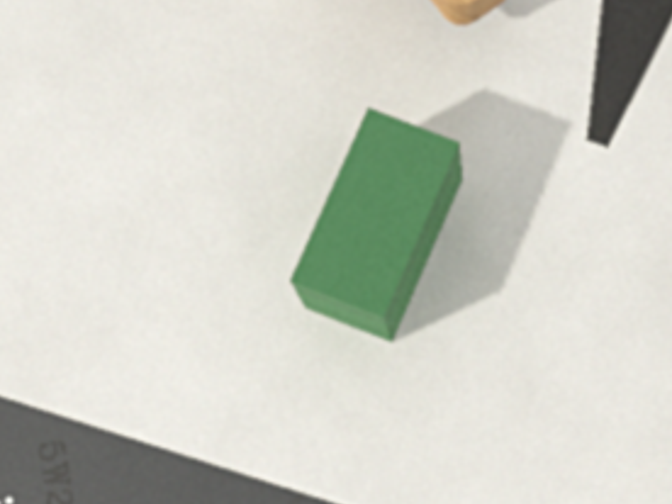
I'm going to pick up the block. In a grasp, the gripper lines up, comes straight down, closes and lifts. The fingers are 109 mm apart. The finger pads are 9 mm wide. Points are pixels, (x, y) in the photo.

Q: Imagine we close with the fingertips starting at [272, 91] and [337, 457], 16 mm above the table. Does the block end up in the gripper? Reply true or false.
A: false
